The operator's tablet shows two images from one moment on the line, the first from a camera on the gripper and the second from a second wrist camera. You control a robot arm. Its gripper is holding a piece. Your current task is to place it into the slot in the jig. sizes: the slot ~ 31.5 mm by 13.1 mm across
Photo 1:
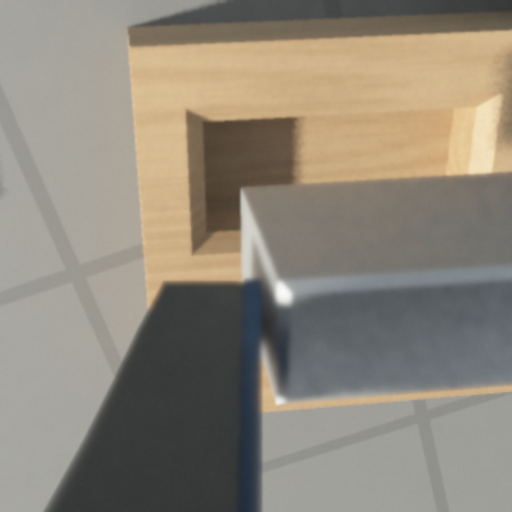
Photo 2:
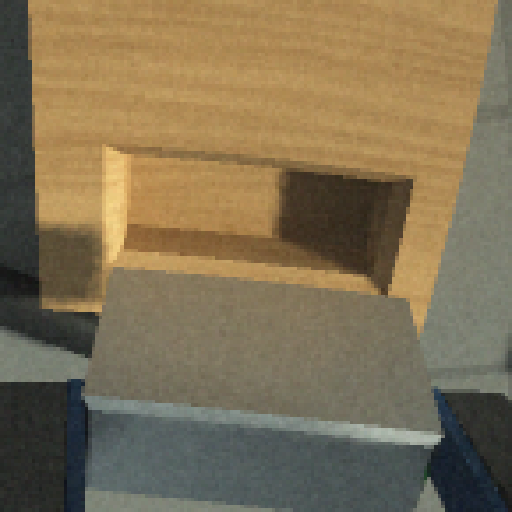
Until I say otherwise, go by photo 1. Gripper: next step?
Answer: Move the piece 1 mm down in the image. Then slide it straight in.
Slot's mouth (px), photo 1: (342, 176)
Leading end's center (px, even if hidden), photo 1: (390, 228)
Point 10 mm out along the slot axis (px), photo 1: (364, 206)
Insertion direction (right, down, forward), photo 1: [-0.12, -0.52, 0.84]
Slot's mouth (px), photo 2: (254, 222)
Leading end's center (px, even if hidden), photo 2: (255, 320)
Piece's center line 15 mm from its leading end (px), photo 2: (257, 416)
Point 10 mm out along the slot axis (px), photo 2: (255, 264)
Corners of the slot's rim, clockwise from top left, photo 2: (121, 161), (395, 190), (374, 285), (119, 258)
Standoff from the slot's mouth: 19 mm
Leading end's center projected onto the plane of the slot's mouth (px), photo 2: (253, 231)
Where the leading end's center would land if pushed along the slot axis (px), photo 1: (343, 166)
